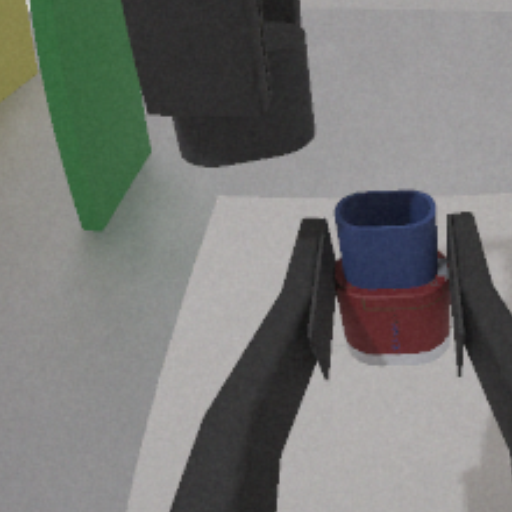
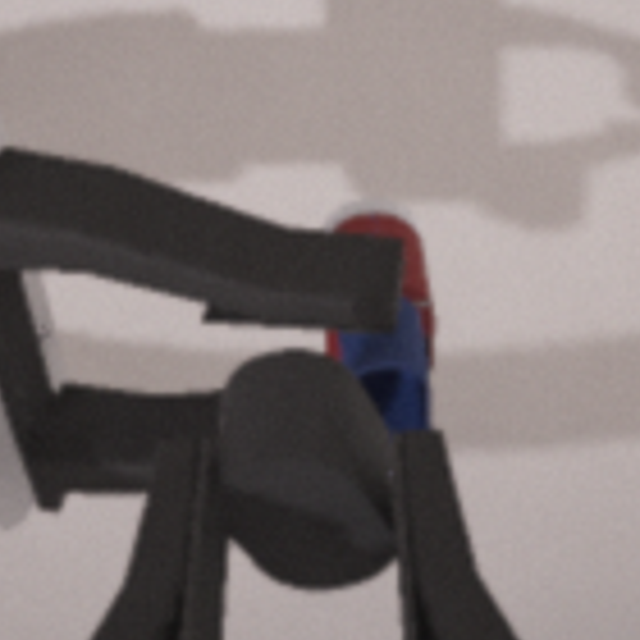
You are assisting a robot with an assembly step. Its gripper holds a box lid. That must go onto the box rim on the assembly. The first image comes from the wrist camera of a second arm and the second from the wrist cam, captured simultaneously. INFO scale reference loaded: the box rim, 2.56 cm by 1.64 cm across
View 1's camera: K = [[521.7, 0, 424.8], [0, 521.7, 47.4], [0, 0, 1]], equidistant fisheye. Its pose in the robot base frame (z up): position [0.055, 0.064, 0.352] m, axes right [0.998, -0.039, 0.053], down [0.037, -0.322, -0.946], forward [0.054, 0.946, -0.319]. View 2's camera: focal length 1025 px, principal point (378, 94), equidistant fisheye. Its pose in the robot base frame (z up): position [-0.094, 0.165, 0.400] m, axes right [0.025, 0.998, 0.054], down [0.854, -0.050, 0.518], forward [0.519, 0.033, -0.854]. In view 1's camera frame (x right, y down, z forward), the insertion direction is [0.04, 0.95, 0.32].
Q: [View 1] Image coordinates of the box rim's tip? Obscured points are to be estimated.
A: (385, 208)
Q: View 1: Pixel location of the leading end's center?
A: (247, 138)
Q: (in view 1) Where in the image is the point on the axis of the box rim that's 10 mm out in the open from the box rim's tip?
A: (381, 175)
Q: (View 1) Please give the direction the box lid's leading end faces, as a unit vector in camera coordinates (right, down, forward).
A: [0.01, 0.94, 0.33]
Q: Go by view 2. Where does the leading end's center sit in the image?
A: (307, 418)
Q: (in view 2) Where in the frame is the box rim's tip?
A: (387, 412)
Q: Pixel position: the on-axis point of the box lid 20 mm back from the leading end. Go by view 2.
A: (306, 521)
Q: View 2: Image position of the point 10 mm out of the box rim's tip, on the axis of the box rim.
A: (390, 450)
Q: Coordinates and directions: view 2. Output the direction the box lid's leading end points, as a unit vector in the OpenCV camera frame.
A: [-0.05, -0.46, 0.89]
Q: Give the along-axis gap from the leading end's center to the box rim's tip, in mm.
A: 27.9 mm
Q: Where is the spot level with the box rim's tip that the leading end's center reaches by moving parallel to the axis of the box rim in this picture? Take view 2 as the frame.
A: (306, 304)
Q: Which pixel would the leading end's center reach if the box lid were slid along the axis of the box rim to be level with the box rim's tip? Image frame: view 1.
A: (270, 242)
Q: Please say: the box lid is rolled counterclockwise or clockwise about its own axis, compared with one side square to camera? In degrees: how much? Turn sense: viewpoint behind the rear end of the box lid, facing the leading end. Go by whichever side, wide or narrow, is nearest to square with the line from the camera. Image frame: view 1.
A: counterclockwise, 1°
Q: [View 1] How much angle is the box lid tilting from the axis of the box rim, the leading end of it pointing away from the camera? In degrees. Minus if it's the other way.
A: 1
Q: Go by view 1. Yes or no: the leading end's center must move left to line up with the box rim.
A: no
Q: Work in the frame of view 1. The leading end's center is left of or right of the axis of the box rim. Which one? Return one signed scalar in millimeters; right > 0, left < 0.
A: -28.9
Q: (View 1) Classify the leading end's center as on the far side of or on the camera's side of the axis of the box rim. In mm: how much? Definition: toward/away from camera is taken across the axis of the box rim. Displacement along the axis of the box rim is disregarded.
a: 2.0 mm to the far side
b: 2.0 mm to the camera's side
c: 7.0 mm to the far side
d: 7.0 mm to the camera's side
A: d
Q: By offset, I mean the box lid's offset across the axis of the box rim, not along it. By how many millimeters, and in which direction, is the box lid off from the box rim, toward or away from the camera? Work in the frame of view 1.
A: 7.0 mm toward the camera
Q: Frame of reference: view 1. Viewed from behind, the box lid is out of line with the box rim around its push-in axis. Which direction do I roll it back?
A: Clockwise
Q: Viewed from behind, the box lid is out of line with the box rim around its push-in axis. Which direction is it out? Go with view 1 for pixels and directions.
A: Counterclockwise
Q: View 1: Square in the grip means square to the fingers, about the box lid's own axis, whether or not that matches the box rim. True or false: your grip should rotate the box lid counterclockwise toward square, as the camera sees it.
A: False
